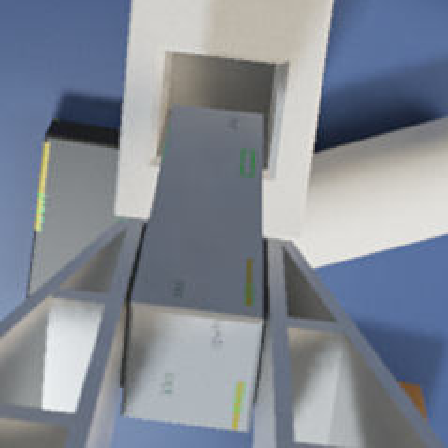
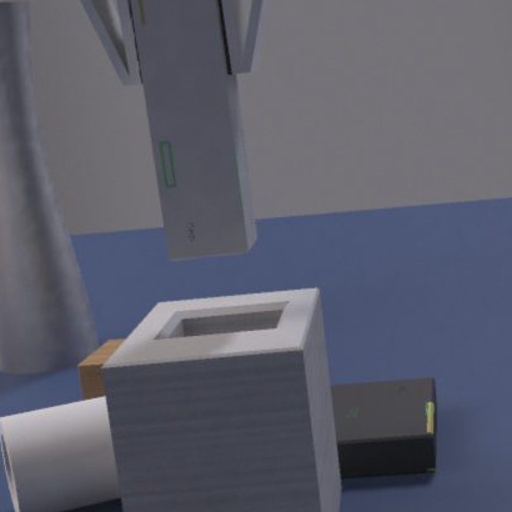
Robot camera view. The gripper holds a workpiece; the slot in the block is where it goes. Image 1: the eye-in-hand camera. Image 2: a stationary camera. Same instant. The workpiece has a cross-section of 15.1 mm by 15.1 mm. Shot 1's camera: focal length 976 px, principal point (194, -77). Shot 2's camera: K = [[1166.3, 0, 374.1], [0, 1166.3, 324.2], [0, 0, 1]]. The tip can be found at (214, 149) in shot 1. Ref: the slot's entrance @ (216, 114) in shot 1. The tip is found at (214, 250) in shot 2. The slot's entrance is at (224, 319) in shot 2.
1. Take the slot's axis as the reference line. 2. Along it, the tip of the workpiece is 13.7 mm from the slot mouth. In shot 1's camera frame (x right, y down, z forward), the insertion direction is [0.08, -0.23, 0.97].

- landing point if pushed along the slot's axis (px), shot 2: (223, 319)
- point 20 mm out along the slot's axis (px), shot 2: (211, 218)
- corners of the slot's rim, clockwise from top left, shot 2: (181, 312), (282, 302), (273, 327), (161, 337)
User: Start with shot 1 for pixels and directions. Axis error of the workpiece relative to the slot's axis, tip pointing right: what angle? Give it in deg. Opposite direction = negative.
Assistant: 0
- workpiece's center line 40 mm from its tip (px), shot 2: (185, 39)
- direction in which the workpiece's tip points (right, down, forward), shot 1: [0.07, -0.23, 0.97]
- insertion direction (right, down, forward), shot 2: [0.10, 0.97, 0.23]
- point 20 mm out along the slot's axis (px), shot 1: (210, 166)
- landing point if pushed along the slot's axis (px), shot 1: (218, 115)
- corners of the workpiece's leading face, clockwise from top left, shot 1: (176, 105), (260, 115), (251, 192), (168, 182)
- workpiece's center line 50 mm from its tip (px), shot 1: (193, 342)
